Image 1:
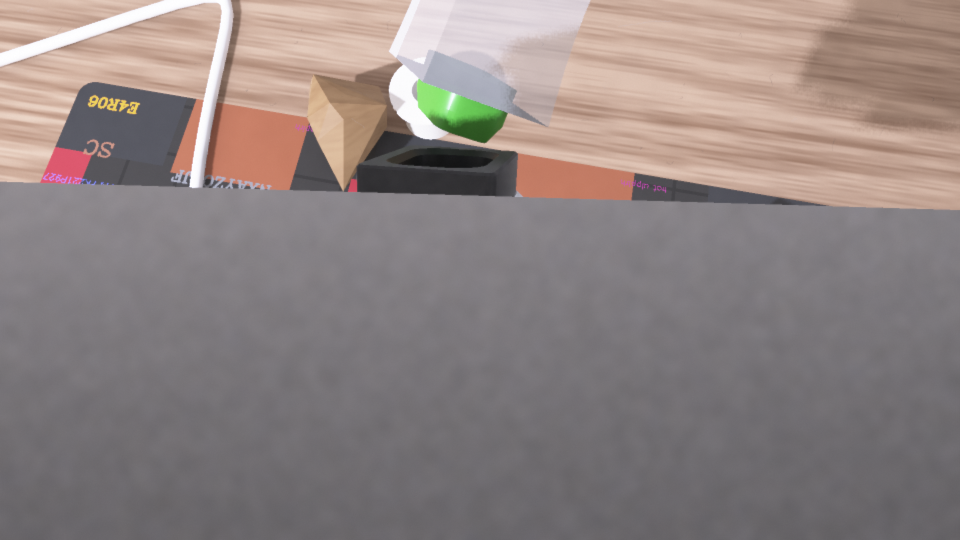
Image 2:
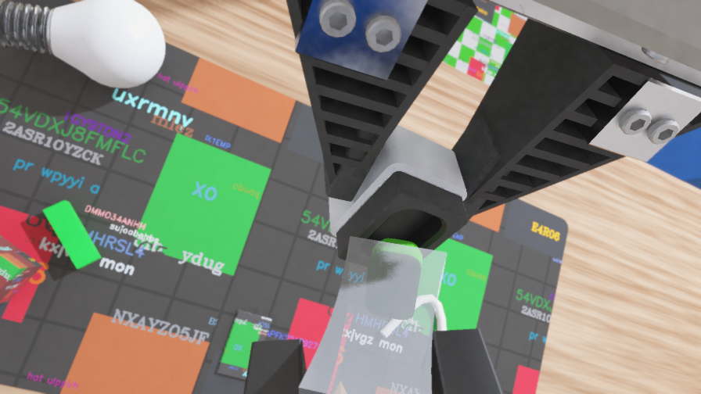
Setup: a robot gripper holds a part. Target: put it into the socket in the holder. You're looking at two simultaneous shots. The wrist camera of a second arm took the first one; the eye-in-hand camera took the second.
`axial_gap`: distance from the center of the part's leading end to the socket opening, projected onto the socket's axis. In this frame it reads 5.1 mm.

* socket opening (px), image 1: x=446, y=157
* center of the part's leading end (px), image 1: x=451, y=124
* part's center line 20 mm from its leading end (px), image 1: x=496, y=2
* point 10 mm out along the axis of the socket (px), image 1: x=447, y=94
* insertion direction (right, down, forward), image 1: [-0.04, 0.95, 0.32]
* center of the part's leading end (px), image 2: x=397, y=263
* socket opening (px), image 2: x=401, y=240
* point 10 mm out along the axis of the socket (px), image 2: x=407, y=274
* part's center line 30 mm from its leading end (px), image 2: x=375, y=369
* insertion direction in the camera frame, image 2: [-0.07, -0.74, 0.66]
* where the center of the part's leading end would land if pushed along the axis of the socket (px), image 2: x=394, y=245
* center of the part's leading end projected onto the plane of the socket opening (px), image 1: x=450, y=155
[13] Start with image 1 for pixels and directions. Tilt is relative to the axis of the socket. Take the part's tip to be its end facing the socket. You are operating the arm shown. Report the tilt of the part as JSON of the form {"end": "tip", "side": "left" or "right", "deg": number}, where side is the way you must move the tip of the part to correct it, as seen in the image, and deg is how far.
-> {"end": "tip", "side": "right", "deg": 19}
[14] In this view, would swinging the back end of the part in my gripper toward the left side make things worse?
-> No
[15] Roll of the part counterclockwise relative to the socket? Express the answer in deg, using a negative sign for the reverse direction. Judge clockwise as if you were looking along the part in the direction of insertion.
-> 32
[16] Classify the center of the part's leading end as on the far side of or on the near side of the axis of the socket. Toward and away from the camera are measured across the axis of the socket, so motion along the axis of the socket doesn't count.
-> far side
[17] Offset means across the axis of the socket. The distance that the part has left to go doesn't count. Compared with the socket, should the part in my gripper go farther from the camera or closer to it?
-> It should go closer to the camera.
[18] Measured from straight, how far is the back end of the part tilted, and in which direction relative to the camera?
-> 6°, toward the camera
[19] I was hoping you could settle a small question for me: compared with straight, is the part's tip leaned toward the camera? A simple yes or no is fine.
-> No
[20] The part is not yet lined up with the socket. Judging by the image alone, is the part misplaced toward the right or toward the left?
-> Toward the right
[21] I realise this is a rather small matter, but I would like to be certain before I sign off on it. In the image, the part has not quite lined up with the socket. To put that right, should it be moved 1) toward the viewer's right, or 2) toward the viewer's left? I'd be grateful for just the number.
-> 2
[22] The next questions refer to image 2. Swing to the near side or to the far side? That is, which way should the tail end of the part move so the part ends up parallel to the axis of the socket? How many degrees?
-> far side, 14°
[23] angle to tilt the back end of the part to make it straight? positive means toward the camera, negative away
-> -14°
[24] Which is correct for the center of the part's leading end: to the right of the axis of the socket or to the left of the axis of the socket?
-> left
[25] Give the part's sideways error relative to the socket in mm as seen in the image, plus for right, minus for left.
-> -2 mm
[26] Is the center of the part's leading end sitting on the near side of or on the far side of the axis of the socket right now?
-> far side
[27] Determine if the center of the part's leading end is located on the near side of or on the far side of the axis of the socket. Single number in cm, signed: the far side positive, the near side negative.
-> 0.2
